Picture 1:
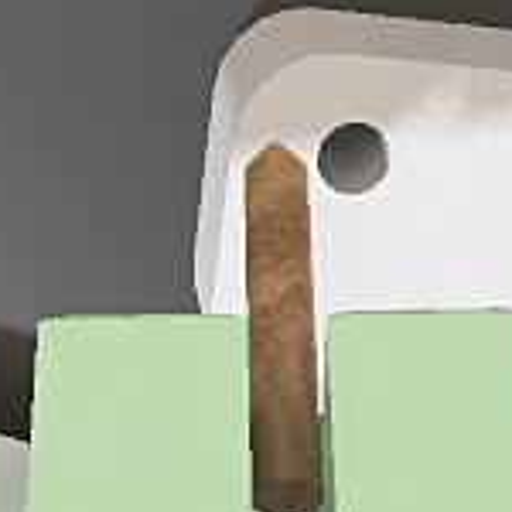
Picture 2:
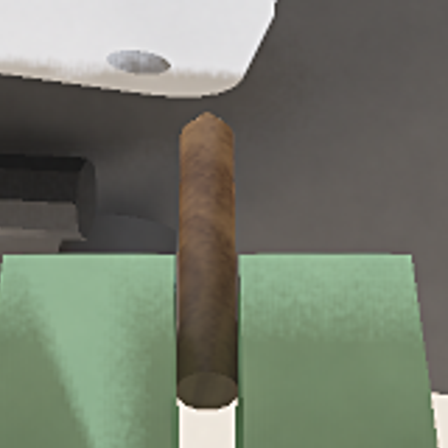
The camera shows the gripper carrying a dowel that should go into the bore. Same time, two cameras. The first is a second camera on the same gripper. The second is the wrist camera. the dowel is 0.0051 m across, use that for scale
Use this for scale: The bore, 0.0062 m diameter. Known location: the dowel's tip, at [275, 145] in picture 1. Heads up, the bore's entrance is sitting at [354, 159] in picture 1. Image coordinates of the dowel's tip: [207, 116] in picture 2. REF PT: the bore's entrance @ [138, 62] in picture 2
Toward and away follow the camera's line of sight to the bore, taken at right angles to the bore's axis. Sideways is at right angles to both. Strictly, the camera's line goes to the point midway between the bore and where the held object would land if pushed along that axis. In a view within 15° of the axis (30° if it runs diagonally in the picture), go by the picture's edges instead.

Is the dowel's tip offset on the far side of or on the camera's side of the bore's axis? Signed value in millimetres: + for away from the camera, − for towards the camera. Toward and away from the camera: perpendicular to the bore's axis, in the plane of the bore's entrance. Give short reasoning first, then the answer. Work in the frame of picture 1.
Picture 1: tip at [275, 145], bore at [354, 159]
Picture 2: tip at [207, 116], bore at [138, 62]
Let g be the gap along the axis, d the offset away from picture 1's camera, and s the offset to the right in picture 1
s ≈ -5.3 mm
In picture 1 it looks -4.1 mm out along the axis: 0.33 g + 0.94 d + 0.05 s = -4.1
In picture 2 it looks 4.4 mm out along the axis: 0.93 g - 0.31 d + 0.18 s = 4.4
Solving: g = 3.9 mm, d = -5.5 mm
Final answer: -5.5

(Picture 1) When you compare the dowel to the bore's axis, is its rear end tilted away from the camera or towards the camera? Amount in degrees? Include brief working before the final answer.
Tip at [275, 145]
30 mm back along its center line: [285, 458]
If it were straight, that would be at [331, 278]
The difference has a component of 165.9 px away from the camera
At about 13.49 px/mm, that's 165.9 / 13.49 = 12.3 mm
Its rear end leans asin(12.3 / 30) = 24° that way, so its tip points towards the camera
Final answer: 24° away

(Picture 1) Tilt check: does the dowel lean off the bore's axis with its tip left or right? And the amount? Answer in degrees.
17° right
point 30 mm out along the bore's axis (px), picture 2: [102, 369]
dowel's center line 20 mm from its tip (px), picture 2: [207, 267]
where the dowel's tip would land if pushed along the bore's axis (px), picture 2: [211, 78]
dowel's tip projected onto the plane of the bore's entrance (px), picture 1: [269, 132]
